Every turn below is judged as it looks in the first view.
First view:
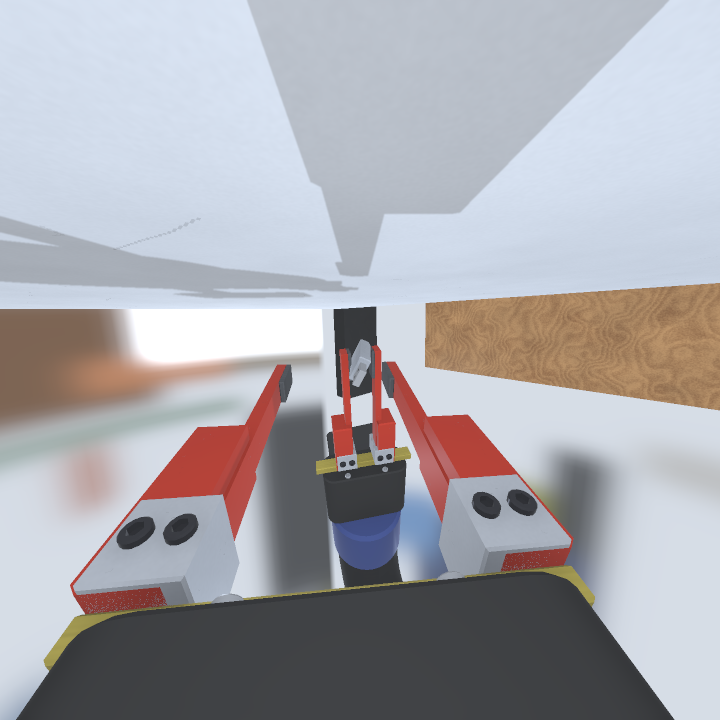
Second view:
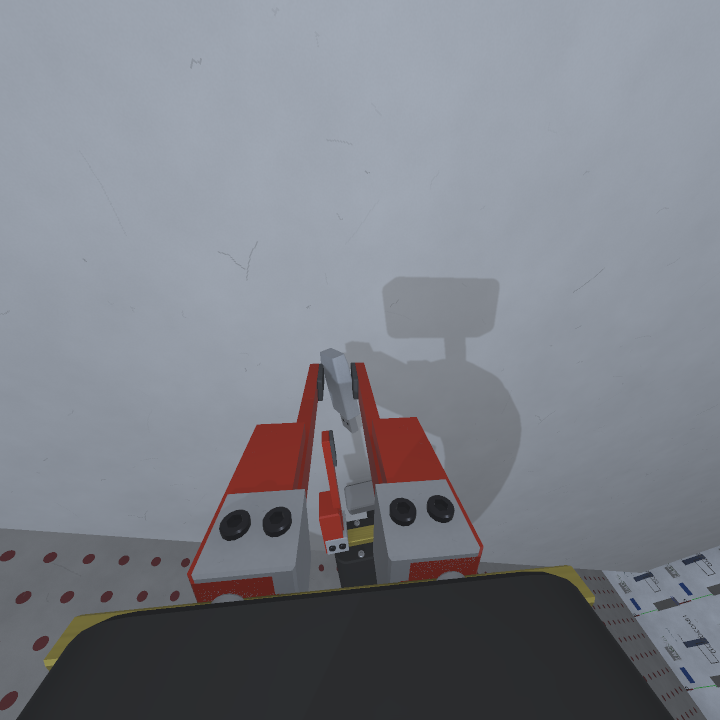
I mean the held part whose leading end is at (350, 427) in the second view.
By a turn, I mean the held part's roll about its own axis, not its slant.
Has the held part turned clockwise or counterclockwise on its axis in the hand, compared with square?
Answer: clockwise

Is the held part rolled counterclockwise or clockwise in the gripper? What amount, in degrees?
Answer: clockwise, 27.3°
